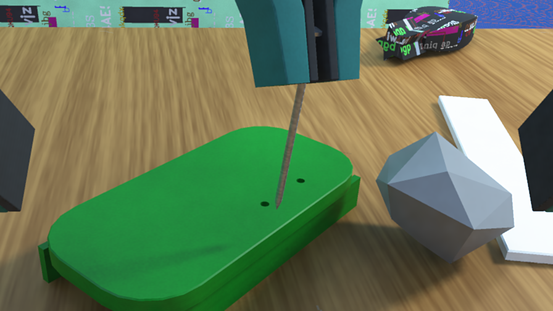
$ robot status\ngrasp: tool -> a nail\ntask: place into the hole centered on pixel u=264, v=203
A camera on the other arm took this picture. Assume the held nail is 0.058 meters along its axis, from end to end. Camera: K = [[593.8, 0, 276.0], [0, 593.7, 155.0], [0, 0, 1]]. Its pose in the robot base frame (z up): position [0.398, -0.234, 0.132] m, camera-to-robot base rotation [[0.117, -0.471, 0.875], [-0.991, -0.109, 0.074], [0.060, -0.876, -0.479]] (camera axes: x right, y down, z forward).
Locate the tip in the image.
(276, 209)

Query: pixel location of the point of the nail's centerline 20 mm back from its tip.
(287, 153)

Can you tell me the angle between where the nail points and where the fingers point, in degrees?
29 degrees

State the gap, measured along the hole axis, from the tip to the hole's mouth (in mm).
10.5 mm

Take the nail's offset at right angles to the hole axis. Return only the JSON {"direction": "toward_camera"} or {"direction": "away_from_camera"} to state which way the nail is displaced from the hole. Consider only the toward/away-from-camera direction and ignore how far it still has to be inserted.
{"direction": "toward_camera"}

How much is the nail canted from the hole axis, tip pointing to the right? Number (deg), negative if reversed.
-6

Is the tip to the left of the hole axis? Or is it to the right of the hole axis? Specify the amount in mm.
Right, 3.9 mm

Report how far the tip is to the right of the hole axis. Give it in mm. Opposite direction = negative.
3.9

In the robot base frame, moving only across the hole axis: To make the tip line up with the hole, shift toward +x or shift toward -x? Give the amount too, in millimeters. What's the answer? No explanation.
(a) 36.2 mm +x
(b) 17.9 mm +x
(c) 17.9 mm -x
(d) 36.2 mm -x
b

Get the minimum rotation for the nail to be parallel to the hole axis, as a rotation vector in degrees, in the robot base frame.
[-6, 2, 0]

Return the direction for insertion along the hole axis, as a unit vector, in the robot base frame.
[0.00, 0.00, -1.00]

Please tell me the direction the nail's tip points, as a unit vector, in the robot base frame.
[0.03, 0.11, -0.99]
